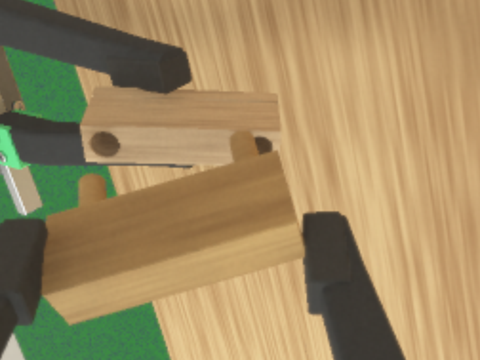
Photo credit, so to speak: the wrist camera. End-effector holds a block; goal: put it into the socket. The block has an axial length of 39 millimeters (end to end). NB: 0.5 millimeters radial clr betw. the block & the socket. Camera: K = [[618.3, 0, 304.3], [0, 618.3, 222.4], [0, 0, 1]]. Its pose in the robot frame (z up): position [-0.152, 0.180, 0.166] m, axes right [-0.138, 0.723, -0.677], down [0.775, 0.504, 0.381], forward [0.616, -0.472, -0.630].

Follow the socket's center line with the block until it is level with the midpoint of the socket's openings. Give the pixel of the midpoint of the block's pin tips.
(168, 151)

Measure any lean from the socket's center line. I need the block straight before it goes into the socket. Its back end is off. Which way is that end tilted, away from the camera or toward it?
Away from the camera.

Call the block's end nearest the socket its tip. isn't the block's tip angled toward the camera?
yes

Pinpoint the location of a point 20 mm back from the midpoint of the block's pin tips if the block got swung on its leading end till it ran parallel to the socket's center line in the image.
(159, 205)

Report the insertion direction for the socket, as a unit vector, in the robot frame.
[0.00, -0.74, -0.67]

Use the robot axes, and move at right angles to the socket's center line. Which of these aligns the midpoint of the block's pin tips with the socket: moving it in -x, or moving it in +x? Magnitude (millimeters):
1.9 mm -x

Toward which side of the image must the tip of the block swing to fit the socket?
Right

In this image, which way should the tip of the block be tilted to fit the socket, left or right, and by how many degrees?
Right, 10 degrees

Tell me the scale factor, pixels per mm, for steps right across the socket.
3.7

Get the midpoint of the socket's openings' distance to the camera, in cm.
17.4 cm

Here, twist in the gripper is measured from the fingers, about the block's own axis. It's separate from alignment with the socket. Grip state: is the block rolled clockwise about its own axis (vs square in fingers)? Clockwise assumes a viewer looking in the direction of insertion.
no

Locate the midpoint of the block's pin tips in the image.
(167, 160)

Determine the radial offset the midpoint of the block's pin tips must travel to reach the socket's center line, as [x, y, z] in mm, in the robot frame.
[-1.9, 2.7, -3.0]

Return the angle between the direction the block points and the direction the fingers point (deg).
10

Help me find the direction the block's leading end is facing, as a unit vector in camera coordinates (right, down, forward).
[-0.22, -0.74, 0.64]

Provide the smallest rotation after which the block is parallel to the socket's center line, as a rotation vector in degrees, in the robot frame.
[9, -6, 6]

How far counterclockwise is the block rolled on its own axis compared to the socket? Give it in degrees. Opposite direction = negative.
16

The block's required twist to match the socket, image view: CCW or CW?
CW

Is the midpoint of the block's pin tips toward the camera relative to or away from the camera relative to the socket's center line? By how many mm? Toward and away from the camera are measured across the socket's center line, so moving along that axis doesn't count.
2.3 mm away

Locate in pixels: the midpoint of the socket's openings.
(183, 146)

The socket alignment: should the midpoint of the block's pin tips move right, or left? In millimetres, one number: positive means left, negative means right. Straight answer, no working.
-3.8

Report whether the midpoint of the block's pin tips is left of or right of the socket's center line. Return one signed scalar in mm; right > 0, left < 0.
-3.8

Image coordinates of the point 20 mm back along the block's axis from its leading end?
(173, 214)

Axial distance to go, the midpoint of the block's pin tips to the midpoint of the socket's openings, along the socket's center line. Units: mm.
4.3 mm
